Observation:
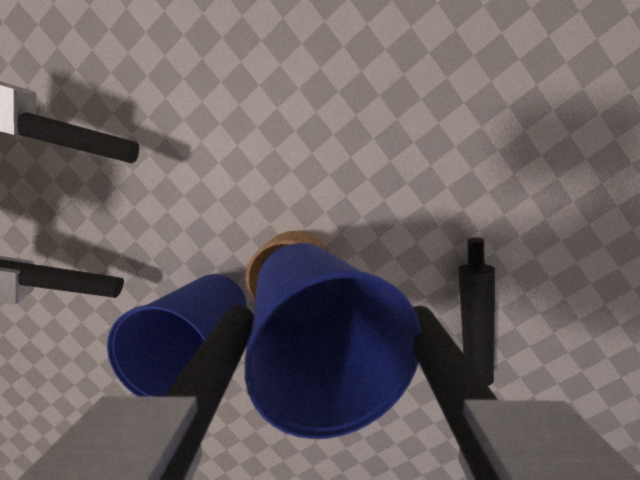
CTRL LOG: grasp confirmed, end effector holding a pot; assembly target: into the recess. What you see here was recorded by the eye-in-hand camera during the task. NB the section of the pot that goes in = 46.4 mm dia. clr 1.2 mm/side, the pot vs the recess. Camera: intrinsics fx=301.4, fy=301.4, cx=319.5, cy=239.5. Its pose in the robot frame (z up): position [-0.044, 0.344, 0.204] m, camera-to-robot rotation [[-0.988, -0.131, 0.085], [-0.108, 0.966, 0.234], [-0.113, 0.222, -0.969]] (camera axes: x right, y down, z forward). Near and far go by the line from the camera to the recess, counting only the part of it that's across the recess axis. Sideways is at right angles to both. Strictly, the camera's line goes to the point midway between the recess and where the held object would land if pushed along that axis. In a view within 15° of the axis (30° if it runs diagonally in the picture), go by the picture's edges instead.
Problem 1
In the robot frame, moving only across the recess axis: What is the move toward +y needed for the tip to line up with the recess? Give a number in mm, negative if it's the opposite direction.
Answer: 8
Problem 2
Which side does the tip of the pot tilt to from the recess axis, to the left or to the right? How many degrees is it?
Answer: left, 18 degrees
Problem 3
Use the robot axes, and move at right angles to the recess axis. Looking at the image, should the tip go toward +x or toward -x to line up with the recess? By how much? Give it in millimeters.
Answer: +x, 11 mm
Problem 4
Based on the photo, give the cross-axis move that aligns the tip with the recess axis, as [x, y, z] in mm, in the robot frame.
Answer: [11.2, 8.1, 0.0]
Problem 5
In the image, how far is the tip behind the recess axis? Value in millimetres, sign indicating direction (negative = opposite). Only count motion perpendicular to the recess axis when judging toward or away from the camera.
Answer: -12
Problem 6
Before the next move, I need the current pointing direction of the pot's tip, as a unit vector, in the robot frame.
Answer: [0.35, 0.04, -0.94]
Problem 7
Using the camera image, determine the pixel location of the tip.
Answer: [300, 283]
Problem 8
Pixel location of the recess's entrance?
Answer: [286, 281]
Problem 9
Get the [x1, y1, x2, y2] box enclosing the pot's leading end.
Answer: [257, 242, 340, 322]
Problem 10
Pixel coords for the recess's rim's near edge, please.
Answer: [304, 249]
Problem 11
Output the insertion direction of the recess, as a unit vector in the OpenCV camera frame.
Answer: [0.11, -0.22, 0.97]
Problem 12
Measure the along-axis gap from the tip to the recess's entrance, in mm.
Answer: 19 mm
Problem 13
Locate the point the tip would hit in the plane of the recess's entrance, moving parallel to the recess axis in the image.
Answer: [305, 272]
